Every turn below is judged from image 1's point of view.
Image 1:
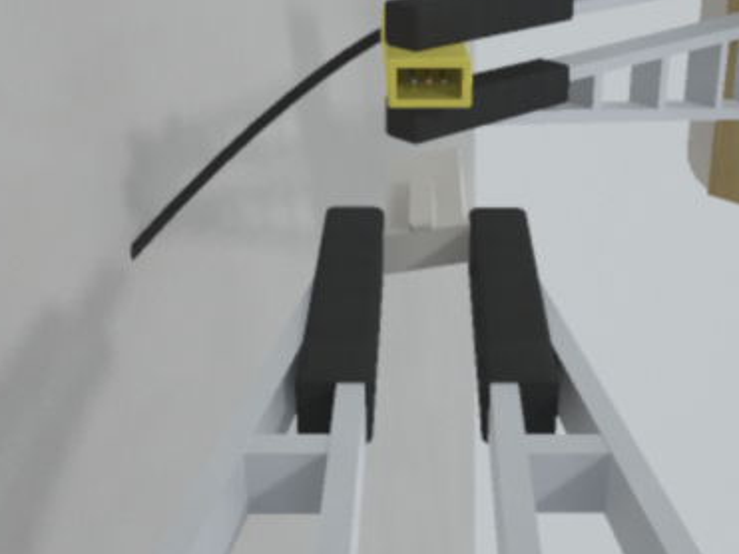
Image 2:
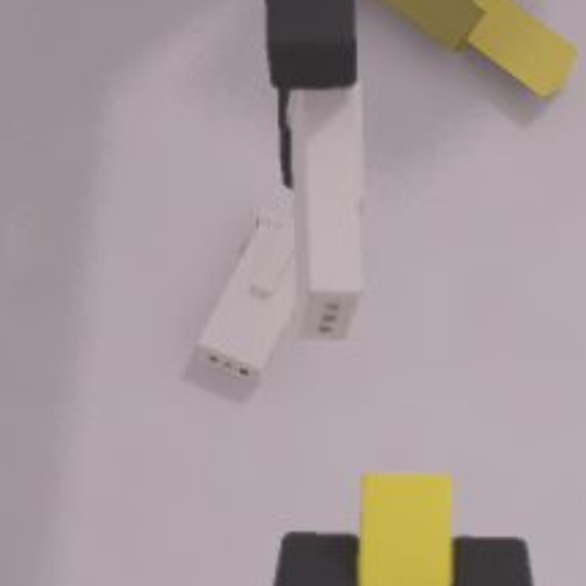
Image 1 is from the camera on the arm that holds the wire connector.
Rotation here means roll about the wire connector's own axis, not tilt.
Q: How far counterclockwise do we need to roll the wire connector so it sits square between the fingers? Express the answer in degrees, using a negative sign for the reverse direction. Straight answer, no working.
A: -10

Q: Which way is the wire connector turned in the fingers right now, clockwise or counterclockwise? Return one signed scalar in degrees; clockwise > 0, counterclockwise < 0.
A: -10
